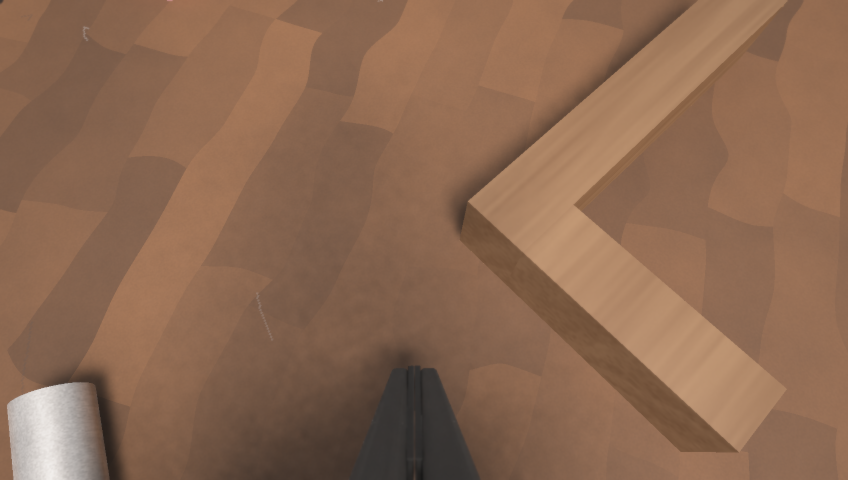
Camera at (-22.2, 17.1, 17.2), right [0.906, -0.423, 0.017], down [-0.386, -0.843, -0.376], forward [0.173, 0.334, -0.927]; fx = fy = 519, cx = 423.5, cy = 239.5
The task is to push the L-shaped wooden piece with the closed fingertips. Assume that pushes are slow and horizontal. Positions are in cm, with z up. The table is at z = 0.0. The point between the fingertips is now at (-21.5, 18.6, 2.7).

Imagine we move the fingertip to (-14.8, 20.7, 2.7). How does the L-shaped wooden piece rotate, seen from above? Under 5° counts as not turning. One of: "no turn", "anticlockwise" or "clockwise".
no turn

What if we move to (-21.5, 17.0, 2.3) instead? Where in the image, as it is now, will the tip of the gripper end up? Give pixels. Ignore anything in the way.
(438, 442)

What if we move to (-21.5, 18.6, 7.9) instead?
(414, 351)

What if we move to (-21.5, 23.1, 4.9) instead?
(341, 212)

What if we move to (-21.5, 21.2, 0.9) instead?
(380, 315)

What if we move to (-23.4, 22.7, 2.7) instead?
(295, 282)
